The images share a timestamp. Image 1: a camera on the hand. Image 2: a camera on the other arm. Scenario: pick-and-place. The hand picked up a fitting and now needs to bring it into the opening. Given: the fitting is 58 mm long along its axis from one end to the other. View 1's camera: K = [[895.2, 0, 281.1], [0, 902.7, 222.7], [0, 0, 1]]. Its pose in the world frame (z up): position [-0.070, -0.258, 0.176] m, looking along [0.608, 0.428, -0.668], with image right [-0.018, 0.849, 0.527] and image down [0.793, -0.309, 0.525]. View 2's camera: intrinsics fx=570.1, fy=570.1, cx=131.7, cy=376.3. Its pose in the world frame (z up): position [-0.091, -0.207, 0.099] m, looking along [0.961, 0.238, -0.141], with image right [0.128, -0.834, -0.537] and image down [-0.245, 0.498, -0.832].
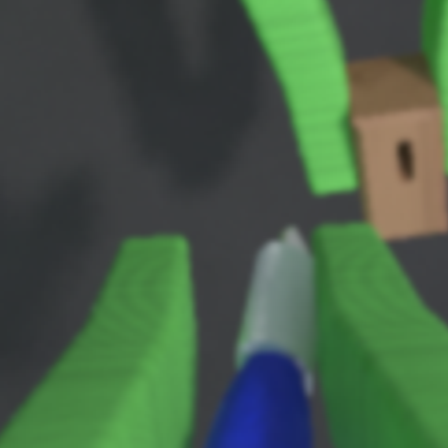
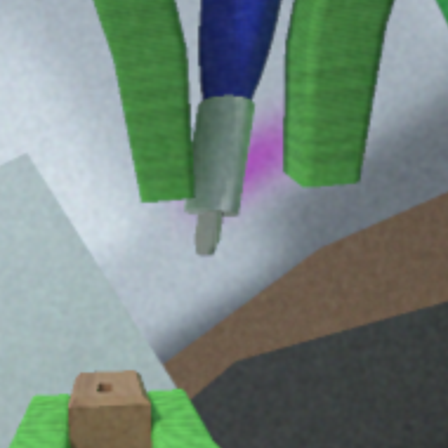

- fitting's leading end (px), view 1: (297, 239)
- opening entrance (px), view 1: (405, 161)
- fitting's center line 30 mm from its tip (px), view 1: (265, 423)
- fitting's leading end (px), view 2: (204, 255)
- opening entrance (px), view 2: (104, 387)
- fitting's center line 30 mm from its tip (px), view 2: (232, 58)
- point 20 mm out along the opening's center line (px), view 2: (99, 276)
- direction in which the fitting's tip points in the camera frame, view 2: [-0.12, 0.98, 0.18]
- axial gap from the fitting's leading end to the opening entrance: 23.0 mm
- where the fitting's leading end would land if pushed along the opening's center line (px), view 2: (205, 391)
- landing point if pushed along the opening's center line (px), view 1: (292, 141)
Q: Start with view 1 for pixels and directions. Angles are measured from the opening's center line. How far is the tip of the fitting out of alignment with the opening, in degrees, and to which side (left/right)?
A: 8.8 degrees, right
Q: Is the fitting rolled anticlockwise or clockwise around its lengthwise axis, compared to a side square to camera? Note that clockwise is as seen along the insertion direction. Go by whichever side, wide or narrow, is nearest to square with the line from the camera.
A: anticlockwise
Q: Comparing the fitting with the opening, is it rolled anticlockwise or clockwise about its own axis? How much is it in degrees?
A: anticlockwise, 15.9°
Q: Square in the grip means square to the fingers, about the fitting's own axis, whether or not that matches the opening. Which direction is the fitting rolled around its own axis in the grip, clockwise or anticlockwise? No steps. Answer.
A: anticlockwise
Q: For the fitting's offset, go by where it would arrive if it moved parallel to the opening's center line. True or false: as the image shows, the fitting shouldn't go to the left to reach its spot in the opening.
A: True
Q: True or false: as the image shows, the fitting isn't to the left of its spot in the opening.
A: False
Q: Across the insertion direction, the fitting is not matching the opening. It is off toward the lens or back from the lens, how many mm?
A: Toward the lens, 6.8 mm.
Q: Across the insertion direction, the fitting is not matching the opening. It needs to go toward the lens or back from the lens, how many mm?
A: Back from the lens, 6.8 mm.
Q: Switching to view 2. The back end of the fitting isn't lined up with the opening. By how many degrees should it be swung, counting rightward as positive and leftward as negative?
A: -8.7°
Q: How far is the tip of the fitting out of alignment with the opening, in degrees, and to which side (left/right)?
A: 8.7 degrees, left
